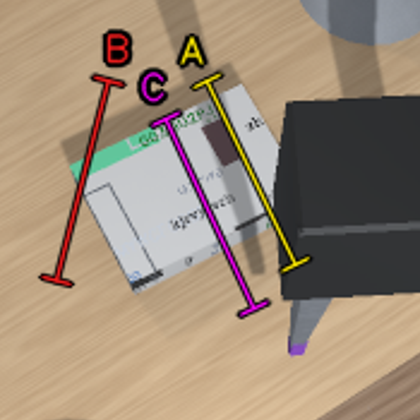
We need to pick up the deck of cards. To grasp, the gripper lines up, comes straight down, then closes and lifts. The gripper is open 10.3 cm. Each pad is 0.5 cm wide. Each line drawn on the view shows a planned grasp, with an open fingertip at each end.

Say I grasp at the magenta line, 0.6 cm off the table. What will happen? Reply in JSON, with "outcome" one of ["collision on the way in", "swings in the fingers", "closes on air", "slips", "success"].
{"outcome": "success"}
